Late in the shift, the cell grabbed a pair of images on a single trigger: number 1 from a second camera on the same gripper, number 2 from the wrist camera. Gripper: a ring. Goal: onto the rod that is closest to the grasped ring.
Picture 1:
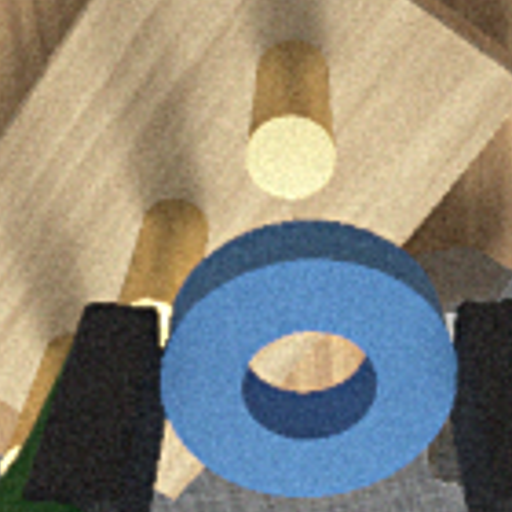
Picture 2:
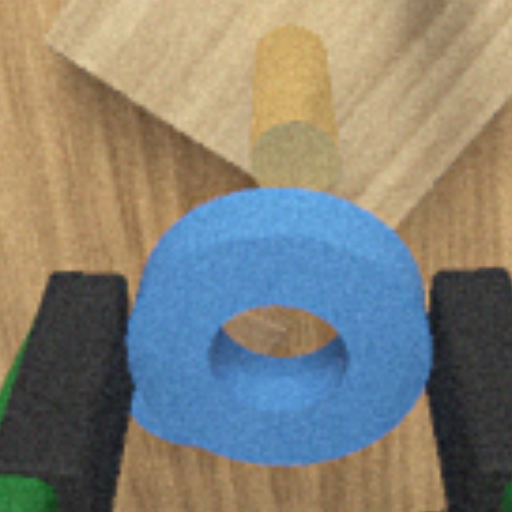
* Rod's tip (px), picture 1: (290, 158)
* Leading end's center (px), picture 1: (305, 340)
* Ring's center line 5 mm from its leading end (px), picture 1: (307, 364)
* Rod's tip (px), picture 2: (294, 161)
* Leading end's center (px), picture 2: (281, 307)
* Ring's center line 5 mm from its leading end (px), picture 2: (279, 334)
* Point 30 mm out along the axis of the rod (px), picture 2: (298, 273)
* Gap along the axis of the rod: 43.5 mm
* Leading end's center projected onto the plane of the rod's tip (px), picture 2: (279, 134)
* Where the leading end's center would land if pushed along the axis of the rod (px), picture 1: (305, 184)

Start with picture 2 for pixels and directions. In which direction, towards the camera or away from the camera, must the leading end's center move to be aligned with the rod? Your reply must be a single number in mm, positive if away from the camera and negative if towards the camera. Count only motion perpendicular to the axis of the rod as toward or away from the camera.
4.7

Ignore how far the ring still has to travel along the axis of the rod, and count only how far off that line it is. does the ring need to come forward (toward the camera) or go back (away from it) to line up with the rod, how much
back, 4.7 mm

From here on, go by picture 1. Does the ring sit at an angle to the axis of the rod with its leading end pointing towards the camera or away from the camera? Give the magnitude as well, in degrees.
0 deg
